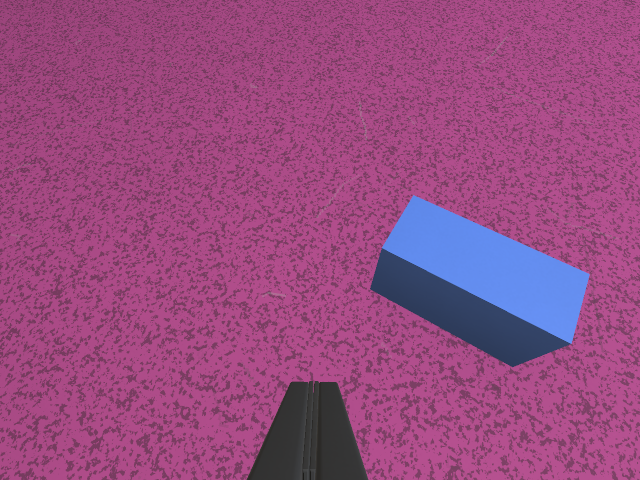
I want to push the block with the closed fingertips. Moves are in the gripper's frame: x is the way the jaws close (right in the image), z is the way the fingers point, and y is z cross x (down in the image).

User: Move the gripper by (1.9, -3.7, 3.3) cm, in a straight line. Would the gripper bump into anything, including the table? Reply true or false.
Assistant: true

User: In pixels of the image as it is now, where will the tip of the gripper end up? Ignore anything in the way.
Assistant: (373, 240)

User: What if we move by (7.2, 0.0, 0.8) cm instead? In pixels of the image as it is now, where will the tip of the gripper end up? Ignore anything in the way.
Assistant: (561, 383)

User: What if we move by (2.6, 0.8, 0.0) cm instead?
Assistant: (409, 426)
